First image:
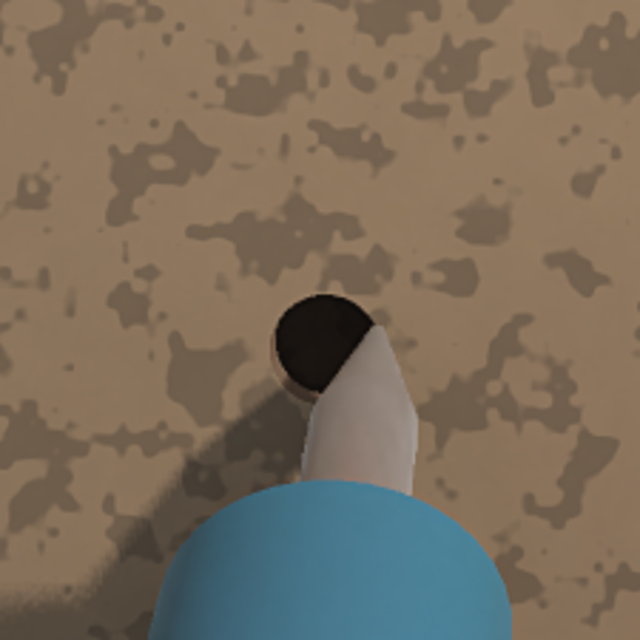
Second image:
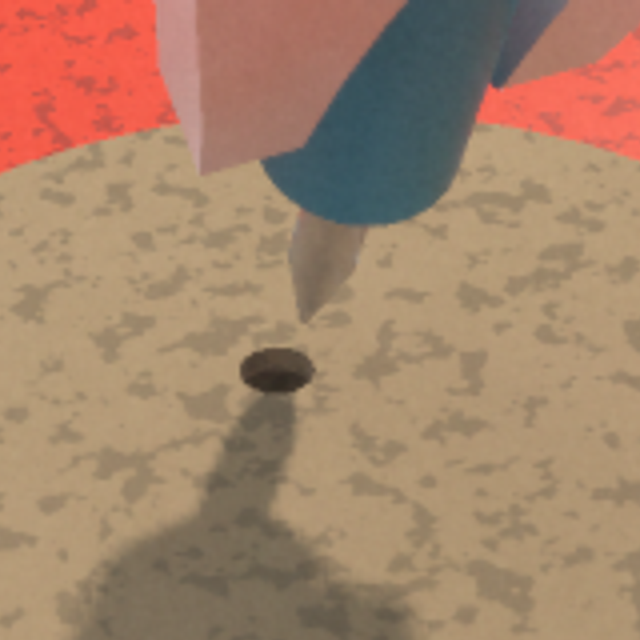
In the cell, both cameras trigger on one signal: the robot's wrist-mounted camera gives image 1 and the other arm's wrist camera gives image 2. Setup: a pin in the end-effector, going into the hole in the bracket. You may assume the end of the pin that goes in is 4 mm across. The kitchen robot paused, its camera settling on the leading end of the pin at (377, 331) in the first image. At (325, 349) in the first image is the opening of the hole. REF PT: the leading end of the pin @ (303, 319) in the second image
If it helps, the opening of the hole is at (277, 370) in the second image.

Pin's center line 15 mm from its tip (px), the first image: (339, 597)
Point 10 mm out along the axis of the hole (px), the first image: (293, 420)
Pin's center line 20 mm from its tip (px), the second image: (371, 92)
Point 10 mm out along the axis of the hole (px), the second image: (280, 224)
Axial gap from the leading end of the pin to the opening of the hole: 2 mm
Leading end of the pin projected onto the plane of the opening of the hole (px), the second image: (303, 348)
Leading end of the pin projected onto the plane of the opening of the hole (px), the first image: (382, 319)
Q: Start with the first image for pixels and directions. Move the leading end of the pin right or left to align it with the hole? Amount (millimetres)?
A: Left, 2 mm
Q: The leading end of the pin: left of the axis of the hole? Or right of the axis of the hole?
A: Right
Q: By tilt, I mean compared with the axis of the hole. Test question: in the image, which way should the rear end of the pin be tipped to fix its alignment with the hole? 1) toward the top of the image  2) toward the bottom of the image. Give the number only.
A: 1
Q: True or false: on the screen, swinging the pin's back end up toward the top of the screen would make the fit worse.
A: False
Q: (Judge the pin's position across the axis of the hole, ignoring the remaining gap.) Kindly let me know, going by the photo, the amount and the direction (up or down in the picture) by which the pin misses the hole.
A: Up, 1 mm
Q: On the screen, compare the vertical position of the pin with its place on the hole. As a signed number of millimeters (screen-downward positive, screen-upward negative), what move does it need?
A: +1 mm
